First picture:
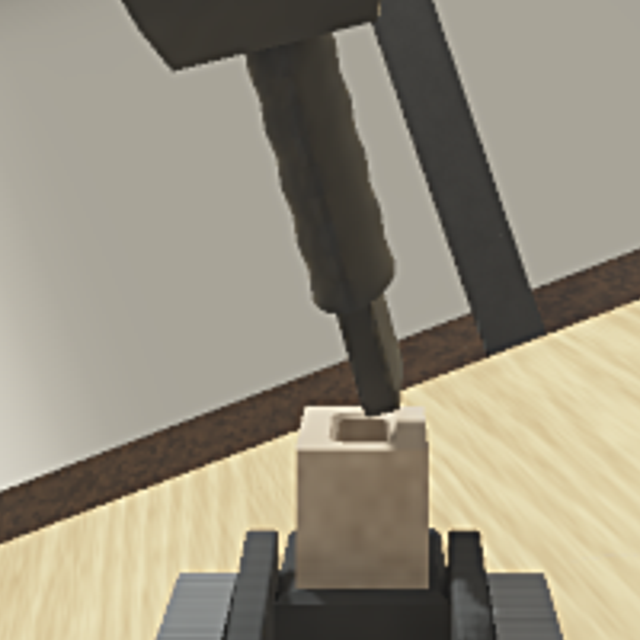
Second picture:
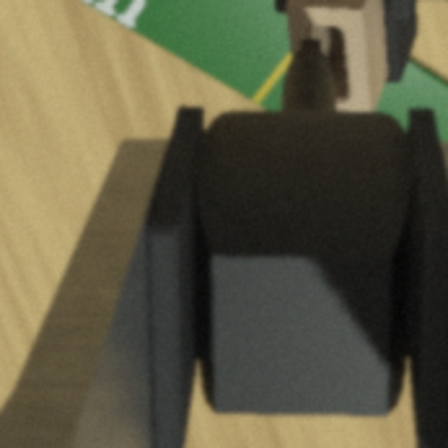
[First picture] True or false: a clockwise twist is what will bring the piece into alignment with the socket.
False
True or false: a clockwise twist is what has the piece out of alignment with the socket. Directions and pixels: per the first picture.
True
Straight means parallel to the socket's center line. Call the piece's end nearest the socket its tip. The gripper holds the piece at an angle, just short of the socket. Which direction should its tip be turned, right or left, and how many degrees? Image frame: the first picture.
Left, 14 degrees
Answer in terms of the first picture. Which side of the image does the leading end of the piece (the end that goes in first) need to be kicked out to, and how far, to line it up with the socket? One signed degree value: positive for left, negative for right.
14°
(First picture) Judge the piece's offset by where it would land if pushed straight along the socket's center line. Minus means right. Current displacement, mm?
-1.6 mm
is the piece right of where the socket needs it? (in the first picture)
yes
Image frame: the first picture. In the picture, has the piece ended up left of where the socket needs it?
No
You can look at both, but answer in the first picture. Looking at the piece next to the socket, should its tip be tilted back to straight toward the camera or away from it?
Its tip should be tilted back toward the camera.
